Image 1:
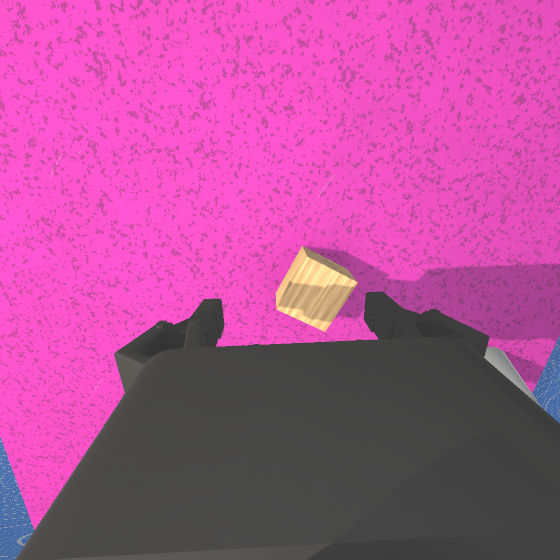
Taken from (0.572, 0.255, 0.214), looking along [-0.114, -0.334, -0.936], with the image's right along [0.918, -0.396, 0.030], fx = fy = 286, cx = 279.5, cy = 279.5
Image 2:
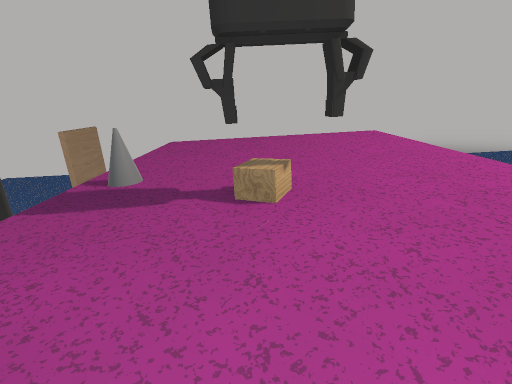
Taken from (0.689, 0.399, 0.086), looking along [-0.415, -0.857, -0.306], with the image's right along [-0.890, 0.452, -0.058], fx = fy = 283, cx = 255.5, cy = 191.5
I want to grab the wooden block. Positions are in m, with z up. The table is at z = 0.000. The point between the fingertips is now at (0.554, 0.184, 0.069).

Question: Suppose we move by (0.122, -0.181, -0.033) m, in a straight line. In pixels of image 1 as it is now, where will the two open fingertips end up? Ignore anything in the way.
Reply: (460, 417) and (555, 413)

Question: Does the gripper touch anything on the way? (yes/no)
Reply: yes

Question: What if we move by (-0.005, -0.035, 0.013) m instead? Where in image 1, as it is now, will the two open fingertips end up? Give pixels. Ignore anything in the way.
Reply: (240, 377) and (381, 370)

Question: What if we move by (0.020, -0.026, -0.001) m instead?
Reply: (274, 335) and (408, 329)

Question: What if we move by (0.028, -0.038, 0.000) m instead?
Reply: (294, 347) and (427, 341)

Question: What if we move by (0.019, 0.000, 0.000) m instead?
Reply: (254, 299) and (397, 293)

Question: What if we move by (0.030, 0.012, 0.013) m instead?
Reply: (262, 282) and (422, 275)

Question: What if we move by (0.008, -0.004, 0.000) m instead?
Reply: (239, 312) and (380, 306)

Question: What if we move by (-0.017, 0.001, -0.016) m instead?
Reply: (202, 309) and (330, 304)

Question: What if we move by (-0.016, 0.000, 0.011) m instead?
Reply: (192, 333) and (342, 326)
